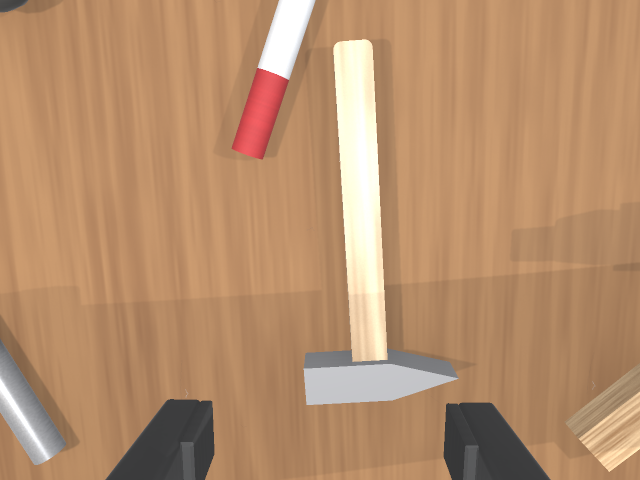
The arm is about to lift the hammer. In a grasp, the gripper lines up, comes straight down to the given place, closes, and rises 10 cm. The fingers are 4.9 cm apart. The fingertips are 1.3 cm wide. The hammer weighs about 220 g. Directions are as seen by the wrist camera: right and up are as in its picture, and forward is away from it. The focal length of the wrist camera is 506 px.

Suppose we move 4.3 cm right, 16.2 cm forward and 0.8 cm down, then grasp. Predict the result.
A finger hits the hammer on the way in.

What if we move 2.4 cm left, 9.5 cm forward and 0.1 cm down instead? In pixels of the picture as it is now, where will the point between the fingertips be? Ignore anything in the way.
(265, 341)
